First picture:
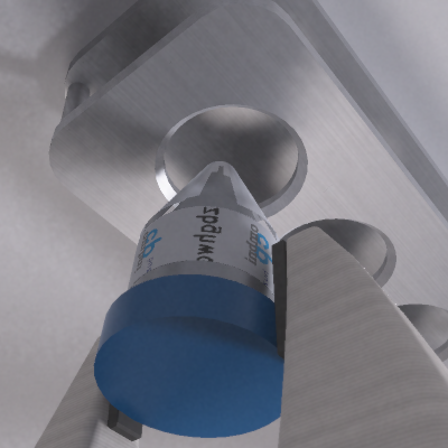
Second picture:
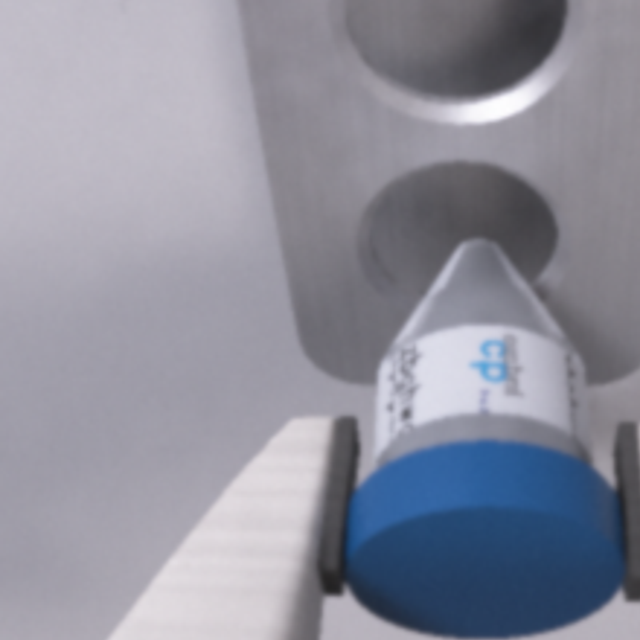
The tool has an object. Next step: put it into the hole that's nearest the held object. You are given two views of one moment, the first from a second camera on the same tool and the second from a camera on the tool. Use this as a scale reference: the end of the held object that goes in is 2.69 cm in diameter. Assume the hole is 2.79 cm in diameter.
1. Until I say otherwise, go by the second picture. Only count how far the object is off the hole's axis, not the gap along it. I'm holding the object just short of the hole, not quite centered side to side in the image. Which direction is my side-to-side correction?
Leftward.
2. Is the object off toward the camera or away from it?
away
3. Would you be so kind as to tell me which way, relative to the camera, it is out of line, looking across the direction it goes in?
Away from the camera
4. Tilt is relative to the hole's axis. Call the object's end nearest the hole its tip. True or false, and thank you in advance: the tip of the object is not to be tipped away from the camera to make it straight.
False
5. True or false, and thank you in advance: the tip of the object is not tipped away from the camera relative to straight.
True
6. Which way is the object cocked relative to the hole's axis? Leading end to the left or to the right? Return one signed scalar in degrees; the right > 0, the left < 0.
-2
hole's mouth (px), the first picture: [230, 170]
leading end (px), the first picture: [219, 174]
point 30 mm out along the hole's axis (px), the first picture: [232, 278]
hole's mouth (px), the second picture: [463, 249]
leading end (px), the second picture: [479, 255]
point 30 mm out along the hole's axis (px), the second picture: [456, 399]
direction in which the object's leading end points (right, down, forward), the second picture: [-0.01, -0.84, 0.54]
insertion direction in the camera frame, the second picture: [0.03, -0.79, 0.61]
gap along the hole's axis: 0.4 mm
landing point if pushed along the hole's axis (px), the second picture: [479, 253]
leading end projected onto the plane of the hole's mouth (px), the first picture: [219, 173]
